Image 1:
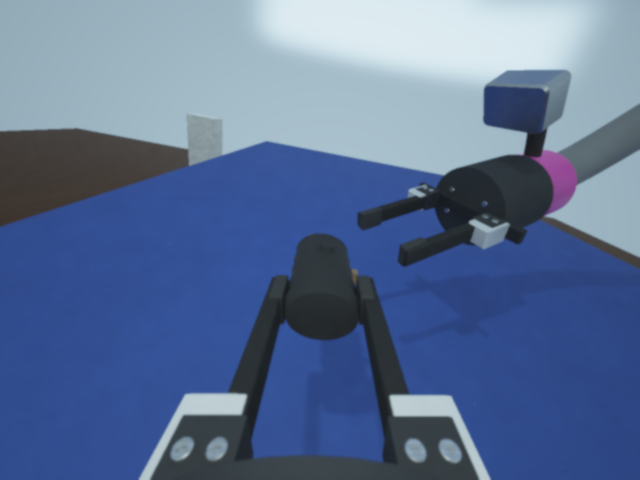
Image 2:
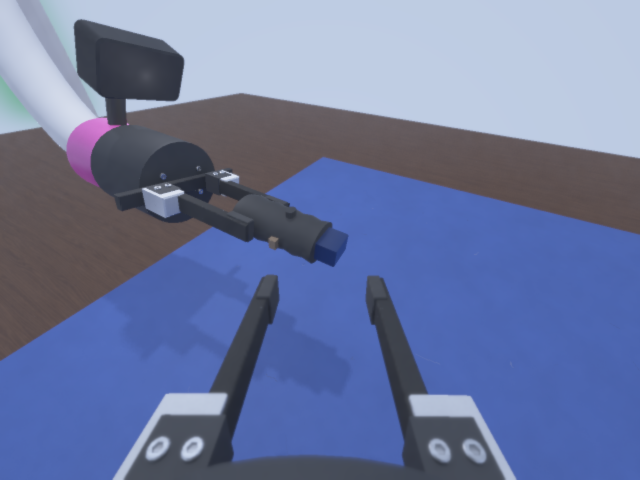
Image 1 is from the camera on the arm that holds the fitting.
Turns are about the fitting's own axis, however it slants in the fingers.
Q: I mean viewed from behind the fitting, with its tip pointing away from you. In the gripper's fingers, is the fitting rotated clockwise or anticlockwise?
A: Clockwise

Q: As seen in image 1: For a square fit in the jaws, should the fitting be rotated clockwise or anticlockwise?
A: Anticlockwise

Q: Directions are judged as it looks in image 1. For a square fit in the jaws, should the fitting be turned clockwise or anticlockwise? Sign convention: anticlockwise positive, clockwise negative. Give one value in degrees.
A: 10
